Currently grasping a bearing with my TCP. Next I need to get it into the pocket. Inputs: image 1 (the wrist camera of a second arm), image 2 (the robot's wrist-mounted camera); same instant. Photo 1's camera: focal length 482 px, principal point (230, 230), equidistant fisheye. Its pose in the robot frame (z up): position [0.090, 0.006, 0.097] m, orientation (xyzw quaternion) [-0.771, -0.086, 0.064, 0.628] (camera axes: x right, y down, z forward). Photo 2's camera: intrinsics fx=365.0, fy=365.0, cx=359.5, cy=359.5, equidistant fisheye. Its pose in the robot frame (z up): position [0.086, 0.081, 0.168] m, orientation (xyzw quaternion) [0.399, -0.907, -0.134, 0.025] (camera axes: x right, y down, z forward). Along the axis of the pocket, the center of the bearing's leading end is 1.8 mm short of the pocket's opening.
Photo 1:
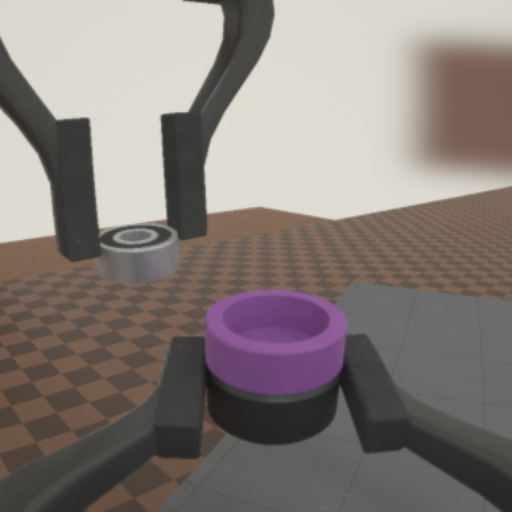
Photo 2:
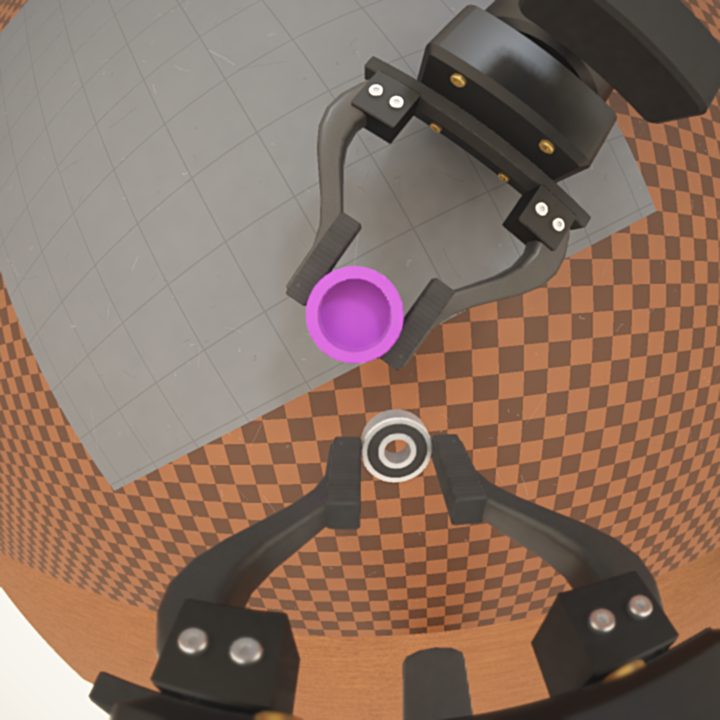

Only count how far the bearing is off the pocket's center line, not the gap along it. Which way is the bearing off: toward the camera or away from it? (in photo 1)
Away from the camera, 28 mm.

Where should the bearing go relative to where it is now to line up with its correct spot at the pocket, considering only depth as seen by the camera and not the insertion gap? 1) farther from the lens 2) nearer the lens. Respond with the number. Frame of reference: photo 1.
2
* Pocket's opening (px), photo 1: (276, 316)
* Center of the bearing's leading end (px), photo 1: (137, 266)
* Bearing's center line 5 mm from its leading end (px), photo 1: (136, 247)
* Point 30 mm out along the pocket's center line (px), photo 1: (280, 172)
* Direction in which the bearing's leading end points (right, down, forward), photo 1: [0.01, 0.95, 0.31]
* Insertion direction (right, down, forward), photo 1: [0.00, 0.96, 0.28]
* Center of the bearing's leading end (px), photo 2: (394, 441)
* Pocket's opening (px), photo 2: (354, 315)
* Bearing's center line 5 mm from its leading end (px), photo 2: (396, 447)
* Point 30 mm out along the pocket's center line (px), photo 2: (350, 327)
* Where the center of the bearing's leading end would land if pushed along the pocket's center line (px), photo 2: (394, 438)
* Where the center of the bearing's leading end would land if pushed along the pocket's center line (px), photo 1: (138, 272)
